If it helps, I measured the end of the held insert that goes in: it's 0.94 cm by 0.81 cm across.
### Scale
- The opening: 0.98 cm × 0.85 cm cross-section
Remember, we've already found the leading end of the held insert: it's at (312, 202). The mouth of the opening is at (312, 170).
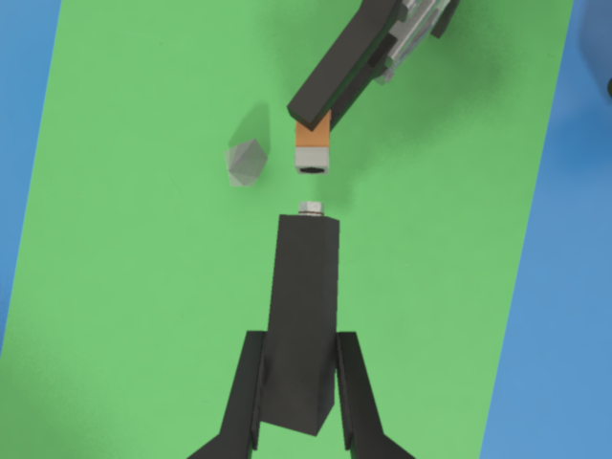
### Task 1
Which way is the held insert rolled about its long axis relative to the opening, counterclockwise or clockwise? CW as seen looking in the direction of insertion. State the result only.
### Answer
Counterclockwise

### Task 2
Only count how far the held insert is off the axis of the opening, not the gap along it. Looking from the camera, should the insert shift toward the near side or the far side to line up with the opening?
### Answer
Near side

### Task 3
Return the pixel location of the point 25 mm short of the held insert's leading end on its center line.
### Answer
(307, 272)

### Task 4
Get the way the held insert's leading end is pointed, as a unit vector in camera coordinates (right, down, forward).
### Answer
[0.07, -1.00, 0.03]

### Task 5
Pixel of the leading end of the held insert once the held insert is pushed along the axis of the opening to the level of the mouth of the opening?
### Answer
(312, 173)

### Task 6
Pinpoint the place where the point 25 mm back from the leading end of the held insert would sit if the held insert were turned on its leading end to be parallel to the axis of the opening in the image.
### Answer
(310, 273)

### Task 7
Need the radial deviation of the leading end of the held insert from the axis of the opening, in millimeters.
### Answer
4.7 mm
